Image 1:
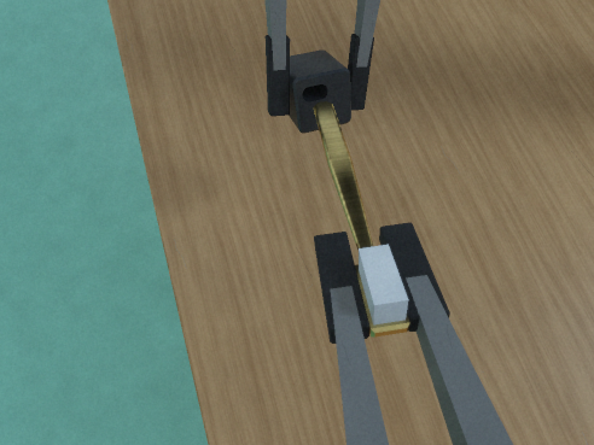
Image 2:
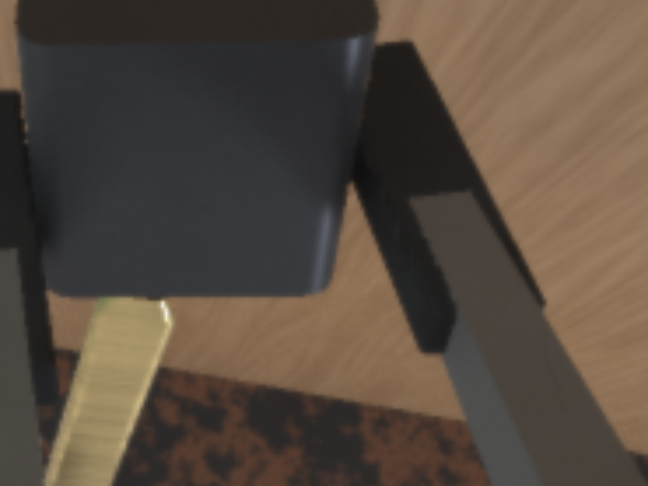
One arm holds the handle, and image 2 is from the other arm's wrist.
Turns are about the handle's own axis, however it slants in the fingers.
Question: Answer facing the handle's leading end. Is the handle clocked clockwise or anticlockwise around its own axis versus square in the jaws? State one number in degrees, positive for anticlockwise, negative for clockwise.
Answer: 0
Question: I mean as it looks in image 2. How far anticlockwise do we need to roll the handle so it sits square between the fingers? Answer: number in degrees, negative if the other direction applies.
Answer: 0
